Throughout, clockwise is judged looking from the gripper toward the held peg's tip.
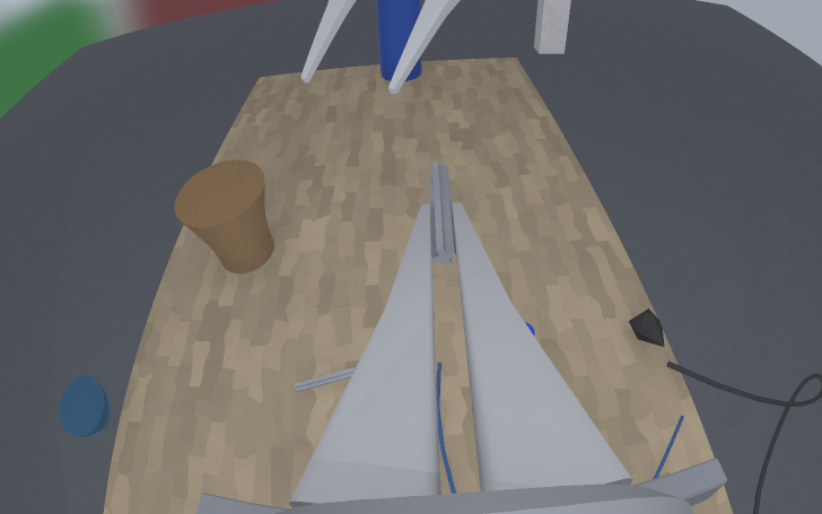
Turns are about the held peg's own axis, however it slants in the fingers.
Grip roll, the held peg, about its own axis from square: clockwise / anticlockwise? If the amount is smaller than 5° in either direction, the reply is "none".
anticlockwise
